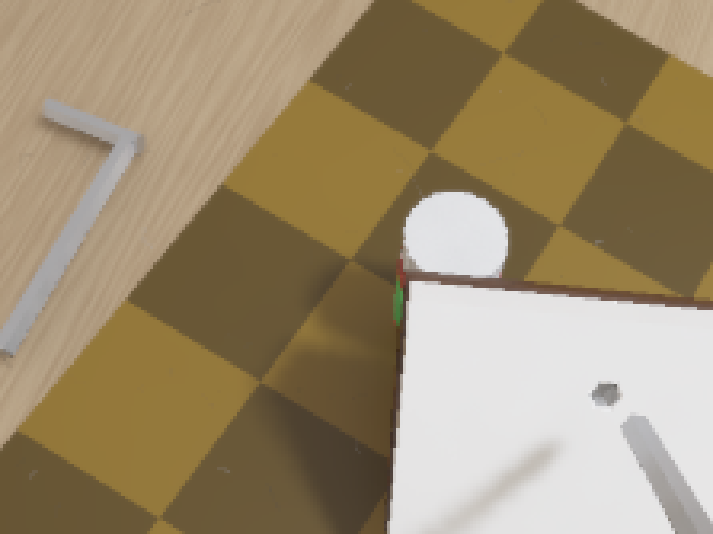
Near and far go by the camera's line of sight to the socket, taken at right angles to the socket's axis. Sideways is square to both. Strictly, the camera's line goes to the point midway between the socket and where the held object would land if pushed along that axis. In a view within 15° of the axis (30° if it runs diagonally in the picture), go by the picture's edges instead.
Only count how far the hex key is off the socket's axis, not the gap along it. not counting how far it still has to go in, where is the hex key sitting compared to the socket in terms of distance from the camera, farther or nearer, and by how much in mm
farther, 2.1 mm

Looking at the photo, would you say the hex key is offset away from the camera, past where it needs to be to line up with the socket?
Yes

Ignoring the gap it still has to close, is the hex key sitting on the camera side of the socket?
No

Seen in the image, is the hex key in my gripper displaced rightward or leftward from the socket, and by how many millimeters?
Rightward, 2.1 mm

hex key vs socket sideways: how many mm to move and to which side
2.1 mm, left
